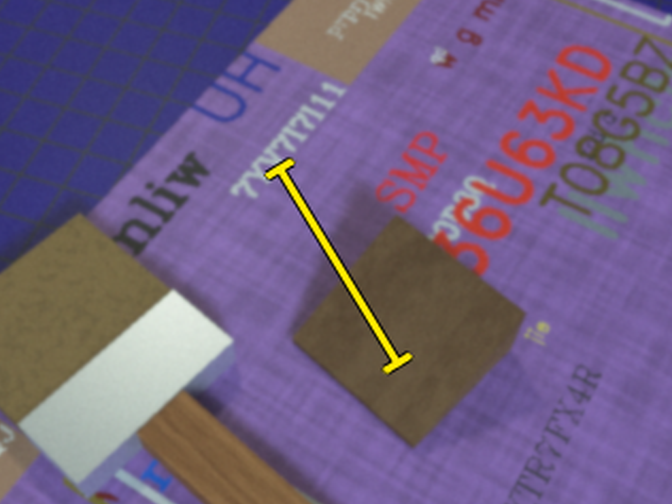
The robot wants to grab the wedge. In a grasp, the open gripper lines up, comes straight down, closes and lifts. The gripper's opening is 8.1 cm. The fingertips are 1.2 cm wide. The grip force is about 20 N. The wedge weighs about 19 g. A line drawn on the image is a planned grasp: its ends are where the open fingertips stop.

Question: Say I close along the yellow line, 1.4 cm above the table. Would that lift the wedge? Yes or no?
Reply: No
